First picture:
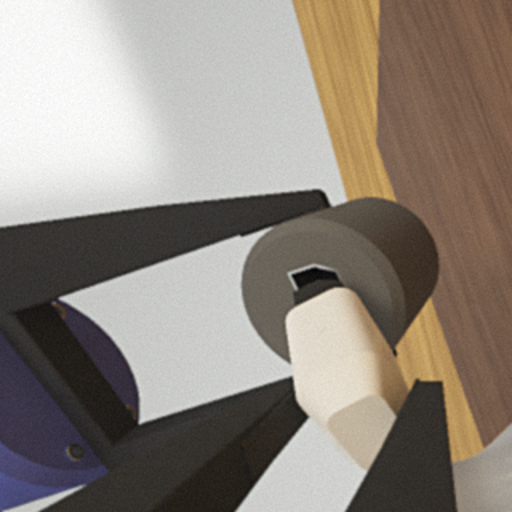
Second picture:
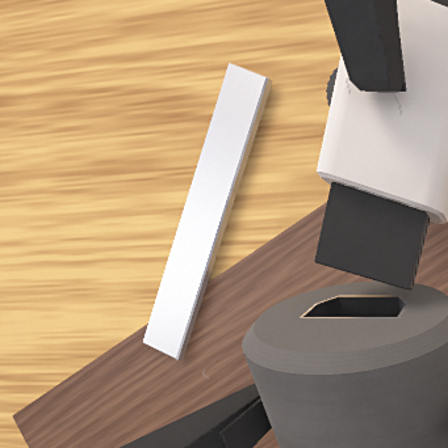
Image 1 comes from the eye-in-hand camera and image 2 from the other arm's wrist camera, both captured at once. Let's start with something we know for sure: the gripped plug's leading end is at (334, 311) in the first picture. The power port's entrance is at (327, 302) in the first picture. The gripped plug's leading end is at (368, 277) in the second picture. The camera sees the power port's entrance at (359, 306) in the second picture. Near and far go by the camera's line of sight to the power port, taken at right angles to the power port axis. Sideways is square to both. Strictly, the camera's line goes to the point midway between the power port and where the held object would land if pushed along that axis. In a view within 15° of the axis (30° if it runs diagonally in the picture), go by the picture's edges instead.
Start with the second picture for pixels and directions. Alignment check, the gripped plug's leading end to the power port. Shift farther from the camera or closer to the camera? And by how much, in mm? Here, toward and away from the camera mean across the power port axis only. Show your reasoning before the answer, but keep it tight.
The second picture: leading end at (368, 277), power port at (359, 306)
The first picture: leading end at (334, 311), power port at (327, 302)
Let g be the gap along the axis, d the offset away from the second picture's camera, and s the offset to the right in the second picture
s ≈ 2.5 mm
In the second picture it looks 5.1 mm out along the axis: 0.94 g + 0.34 d - 0.01 s = 5.1
In the first picture it looks 0.2 mm out along the axis: 0.46 g - 0.89 d - 0.05 s = 0.2
Solving: g = 4.7 mm, d = 2.1 mm
Answer: Closer, 2.1 mm

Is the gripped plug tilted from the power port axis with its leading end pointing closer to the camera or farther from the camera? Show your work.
If it were straight, the gripped plug would be seen about 73° from end-on
It's seen about 88° from end-on
Its tail end leans 88 - 73 = 15° farther from the camera, so its leading end points closer to the camera
Answer: Closer

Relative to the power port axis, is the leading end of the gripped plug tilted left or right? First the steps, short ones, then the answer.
Leading end at (368, 277)
30 mm back along its center line: (407, 113)
If it were straight, that would be at (331, 86)
The difference has a component of 74.8 px right
At about 6.29 px/mm, that's 74.8 / 6.29 = 11.9 mm
Its tail end leans asin(11.9 / 30) = 23° that way, so its leading end points left
Answer: Left

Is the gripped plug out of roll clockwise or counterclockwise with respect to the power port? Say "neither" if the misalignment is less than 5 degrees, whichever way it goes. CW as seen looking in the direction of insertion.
neither

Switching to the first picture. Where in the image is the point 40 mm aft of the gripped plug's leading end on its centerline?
(365, 413)

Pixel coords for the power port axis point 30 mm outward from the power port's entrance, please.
(266, 349)

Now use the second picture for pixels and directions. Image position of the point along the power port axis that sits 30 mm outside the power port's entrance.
(321, 122)

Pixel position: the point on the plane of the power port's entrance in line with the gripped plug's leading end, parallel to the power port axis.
(372, 300)

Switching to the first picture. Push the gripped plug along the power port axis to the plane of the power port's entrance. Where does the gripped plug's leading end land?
(341, 305)

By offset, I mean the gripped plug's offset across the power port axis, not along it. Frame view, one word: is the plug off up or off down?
down

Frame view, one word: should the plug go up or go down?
up
